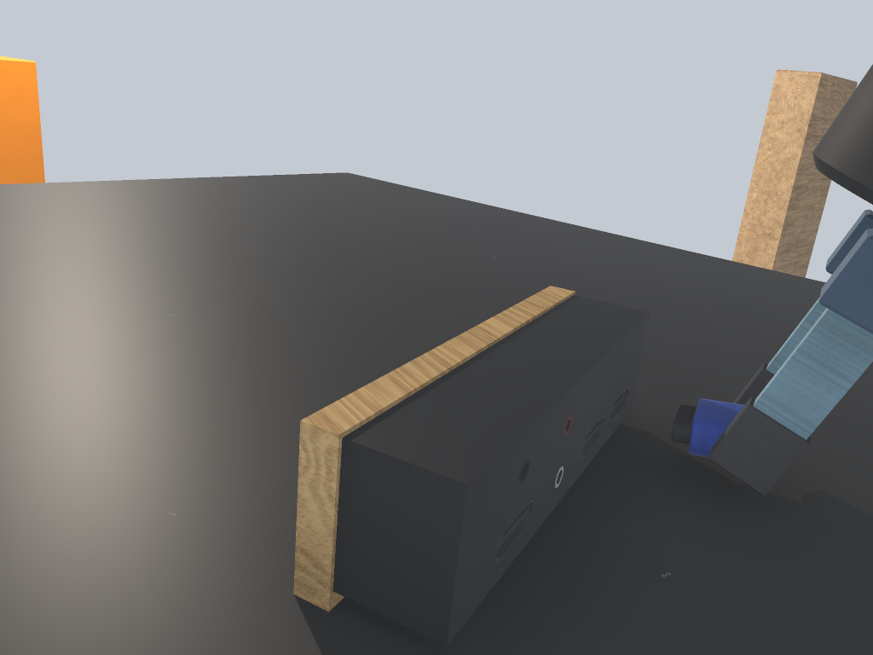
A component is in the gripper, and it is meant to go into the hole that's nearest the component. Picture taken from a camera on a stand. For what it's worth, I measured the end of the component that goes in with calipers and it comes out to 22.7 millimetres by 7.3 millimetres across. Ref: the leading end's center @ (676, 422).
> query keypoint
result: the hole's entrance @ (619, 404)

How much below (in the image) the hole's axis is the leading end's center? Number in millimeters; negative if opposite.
0.5

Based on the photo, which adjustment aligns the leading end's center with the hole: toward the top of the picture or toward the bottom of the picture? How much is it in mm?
up, 0.5 mm

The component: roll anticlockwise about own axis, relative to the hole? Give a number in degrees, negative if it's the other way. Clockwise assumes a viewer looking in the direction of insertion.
0

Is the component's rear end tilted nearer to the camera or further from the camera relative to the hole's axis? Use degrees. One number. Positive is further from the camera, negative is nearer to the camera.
1

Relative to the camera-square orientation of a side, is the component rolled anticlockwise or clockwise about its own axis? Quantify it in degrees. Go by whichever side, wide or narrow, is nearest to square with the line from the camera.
anticlockwise, 22°

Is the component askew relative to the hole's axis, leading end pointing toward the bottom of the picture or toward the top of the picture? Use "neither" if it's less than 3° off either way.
down
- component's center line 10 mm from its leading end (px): (706, 427)
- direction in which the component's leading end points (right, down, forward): [-0.91, -0.12, 0.41]
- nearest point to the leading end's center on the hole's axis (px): (676, 420)
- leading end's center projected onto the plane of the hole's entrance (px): (618, 405)
